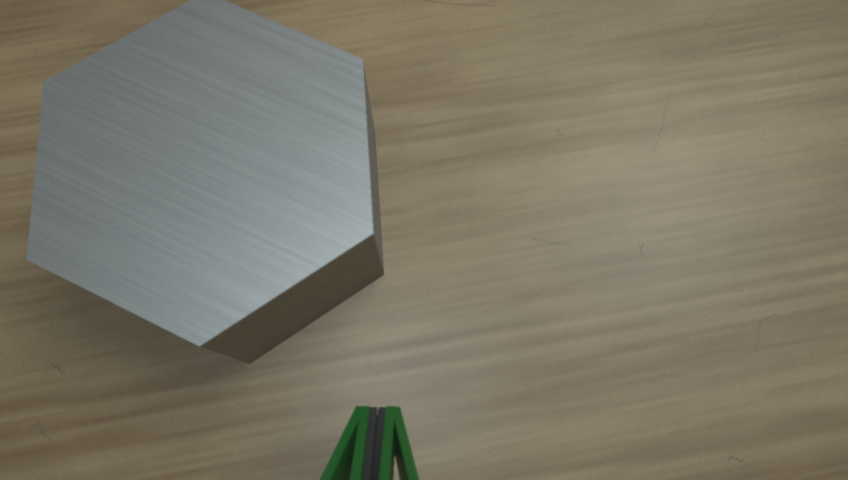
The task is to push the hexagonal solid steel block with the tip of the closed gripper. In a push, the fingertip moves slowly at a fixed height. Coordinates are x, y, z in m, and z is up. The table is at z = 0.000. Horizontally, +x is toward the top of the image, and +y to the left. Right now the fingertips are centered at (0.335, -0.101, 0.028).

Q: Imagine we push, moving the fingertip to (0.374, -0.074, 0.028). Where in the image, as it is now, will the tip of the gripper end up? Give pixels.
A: (269, 249)

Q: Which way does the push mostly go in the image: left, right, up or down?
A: up

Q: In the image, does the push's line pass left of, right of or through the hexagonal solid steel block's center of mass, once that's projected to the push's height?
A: Through it

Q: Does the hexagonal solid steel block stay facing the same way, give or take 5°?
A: Yes

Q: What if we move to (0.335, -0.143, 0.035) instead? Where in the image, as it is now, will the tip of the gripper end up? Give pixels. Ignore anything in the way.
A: (578, 422)

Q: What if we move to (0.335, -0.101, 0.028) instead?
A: (380, 421)

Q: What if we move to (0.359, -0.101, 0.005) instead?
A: (386, 327)

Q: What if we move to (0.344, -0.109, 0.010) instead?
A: (416, 386)
